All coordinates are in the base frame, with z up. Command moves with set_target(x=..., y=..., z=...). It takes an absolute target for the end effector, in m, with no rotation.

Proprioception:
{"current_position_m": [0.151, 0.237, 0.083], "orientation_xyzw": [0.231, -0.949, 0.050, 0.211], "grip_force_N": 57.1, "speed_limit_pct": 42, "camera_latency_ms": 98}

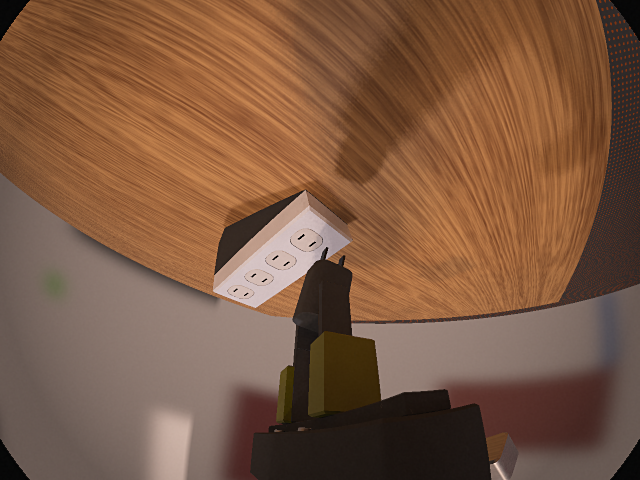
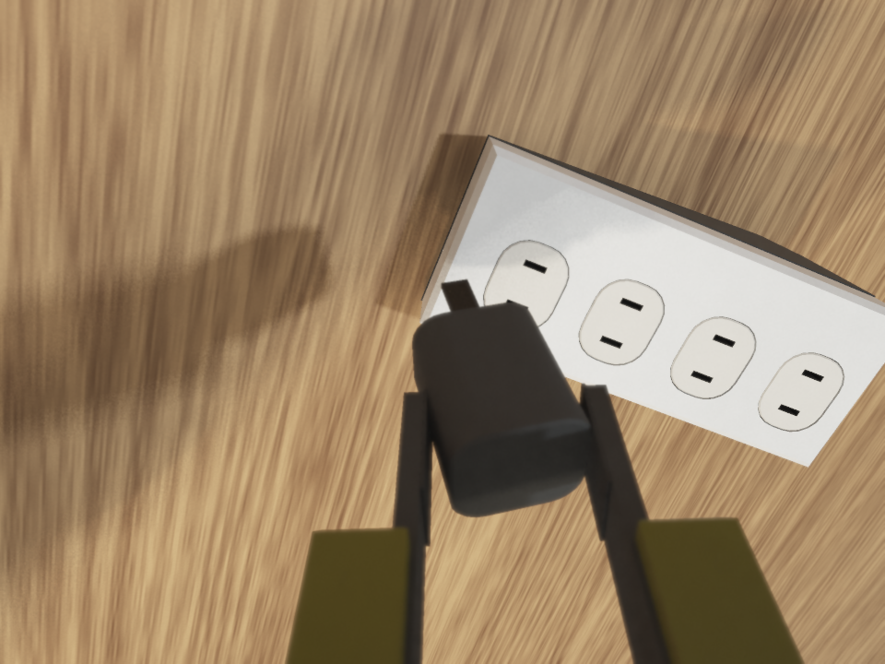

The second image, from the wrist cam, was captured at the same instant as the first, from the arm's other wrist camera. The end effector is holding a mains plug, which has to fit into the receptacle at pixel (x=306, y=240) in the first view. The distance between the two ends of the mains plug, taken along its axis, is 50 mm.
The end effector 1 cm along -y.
set_target(x=0.151, y=0.227, z=0.083)
